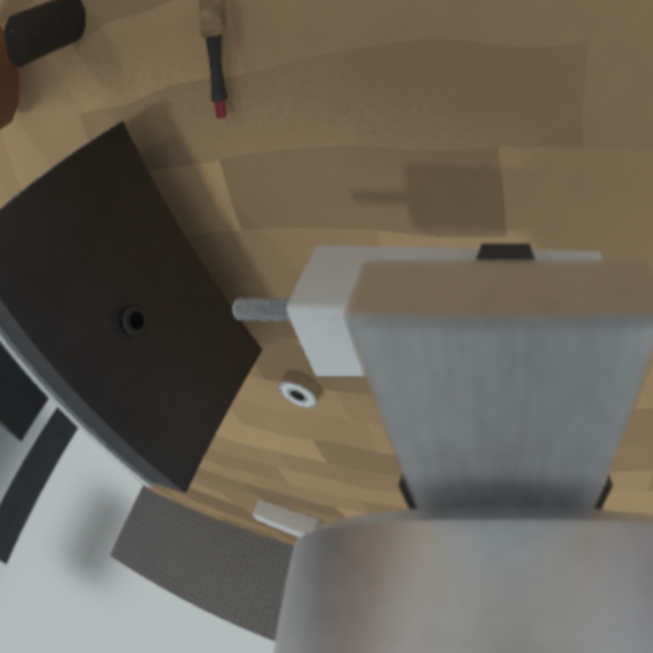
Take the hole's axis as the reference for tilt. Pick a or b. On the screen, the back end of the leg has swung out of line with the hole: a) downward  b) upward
a
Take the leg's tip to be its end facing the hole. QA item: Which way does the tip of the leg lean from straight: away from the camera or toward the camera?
The tip leans 14° toward the camera.
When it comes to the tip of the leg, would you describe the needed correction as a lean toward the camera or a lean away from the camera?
Away
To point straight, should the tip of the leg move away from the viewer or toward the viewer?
away
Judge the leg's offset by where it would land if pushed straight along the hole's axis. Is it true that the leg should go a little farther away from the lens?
Yes
